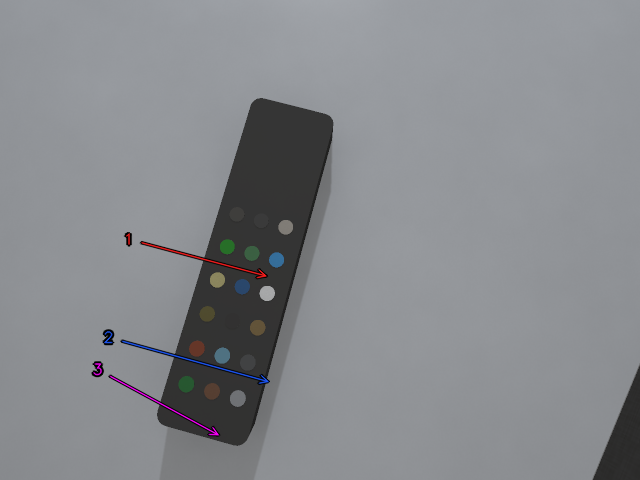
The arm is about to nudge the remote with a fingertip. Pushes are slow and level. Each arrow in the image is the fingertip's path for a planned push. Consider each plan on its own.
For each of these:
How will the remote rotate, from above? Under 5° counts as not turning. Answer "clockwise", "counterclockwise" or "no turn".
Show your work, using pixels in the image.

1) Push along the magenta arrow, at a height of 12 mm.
Center of mass: (252, 262)
Path: (110, 376) to (217, 434)
Looking along the push, its line passes 76 mm right of the center of mass.
Pushing on the right turns it counterclockwise.
Answer: counterclockwise

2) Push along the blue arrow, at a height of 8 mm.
Center of mass: (252, 262)
Path: (122, 341) to (267, 381)
Looking along the push, its line passes 52 mm right of the center of mass.
Pushing on the right turns it counterclockwise.
Answer: counterclockwise
